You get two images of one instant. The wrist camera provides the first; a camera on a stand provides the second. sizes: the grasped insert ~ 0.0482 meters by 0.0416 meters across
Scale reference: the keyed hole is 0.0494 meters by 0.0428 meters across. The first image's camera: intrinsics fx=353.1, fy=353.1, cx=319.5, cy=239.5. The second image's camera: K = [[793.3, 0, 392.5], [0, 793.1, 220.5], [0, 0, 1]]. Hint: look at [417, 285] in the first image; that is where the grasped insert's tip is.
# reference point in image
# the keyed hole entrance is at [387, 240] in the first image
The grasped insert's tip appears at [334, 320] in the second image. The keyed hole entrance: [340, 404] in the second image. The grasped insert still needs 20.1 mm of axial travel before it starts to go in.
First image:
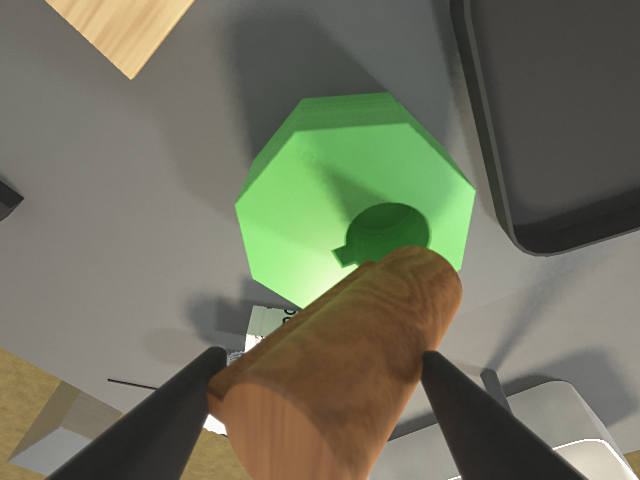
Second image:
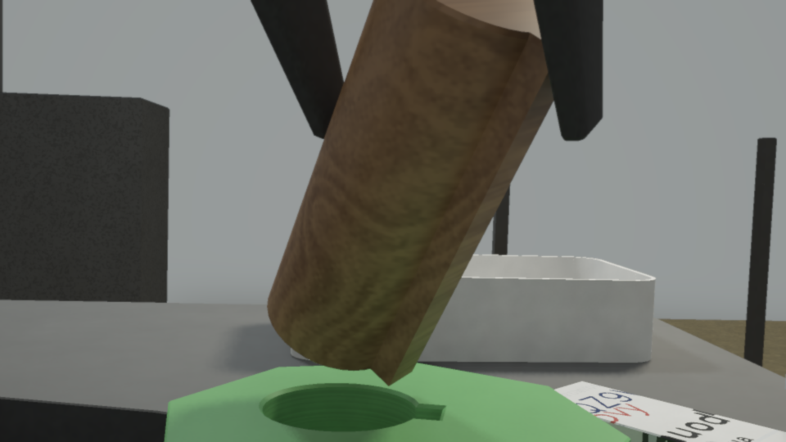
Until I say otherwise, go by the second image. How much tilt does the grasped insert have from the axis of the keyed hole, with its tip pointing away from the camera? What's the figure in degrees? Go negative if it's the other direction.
31
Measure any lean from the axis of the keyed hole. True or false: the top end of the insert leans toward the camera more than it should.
True
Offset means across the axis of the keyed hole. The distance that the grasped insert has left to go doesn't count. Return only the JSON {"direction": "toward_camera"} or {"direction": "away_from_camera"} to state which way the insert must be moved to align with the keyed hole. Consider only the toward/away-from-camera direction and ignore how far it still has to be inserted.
{"direction": "toward_camera"}
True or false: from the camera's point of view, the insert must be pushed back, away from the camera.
False
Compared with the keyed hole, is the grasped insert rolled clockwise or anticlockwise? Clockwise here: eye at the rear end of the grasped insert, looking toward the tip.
clockwise
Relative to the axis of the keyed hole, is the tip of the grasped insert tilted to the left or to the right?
left
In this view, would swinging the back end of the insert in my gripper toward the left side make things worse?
No
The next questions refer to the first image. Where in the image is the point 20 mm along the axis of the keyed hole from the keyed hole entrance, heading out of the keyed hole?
[393, 264]
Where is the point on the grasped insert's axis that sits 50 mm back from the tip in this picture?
[373, 338]
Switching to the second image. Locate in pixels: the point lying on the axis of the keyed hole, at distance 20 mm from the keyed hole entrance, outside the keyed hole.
[342, 333]
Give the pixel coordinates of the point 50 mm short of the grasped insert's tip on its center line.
[390, 187]
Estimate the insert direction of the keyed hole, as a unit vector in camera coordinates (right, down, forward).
[-0.03, 1.00, 0.07]
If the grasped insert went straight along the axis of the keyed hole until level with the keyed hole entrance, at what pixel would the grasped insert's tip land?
[332, 386]
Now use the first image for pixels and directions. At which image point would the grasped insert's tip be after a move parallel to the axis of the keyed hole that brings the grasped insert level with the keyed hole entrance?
[410, 259]
